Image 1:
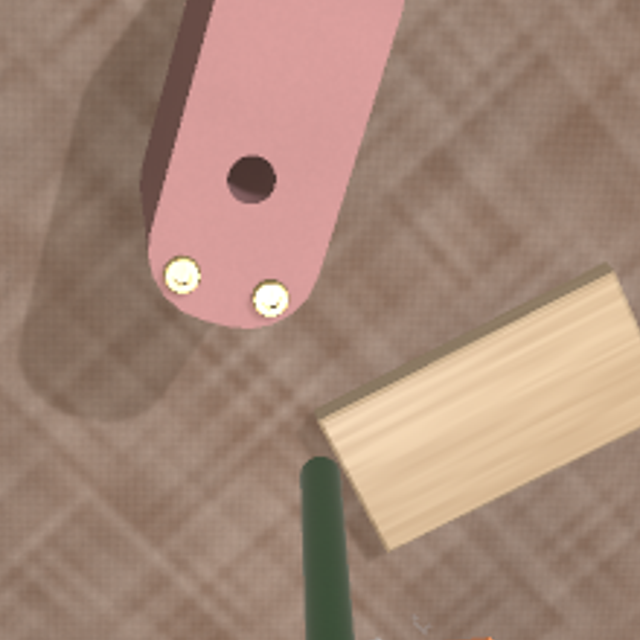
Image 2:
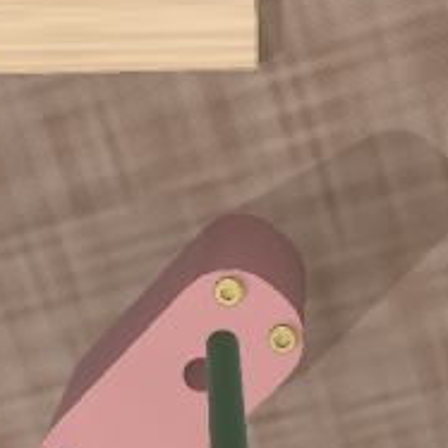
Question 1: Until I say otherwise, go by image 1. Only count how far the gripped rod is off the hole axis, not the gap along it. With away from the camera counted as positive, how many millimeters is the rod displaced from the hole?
22.8 mm
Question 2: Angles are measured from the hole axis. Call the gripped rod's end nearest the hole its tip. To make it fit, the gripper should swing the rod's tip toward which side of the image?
Left
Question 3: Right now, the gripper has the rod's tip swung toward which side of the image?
Right
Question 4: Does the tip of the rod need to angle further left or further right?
Further left
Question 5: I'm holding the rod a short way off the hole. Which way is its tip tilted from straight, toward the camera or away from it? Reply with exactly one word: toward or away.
away
